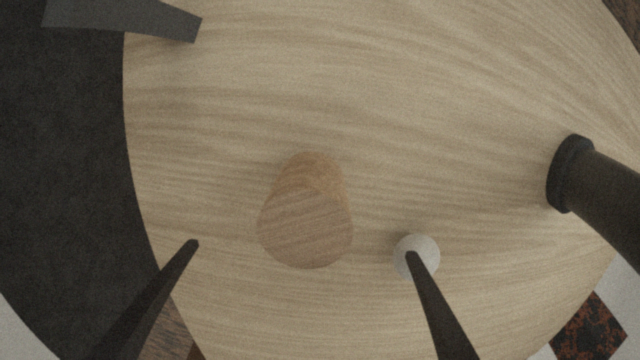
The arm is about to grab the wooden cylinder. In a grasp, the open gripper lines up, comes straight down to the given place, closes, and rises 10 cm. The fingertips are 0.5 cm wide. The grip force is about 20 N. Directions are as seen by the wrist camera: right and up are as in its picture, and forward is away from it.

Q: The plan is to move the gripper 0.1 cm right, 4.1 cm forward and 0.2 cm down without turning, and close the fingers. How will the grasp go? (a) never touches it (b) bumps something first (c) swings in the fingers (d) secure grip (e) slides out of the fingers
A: e
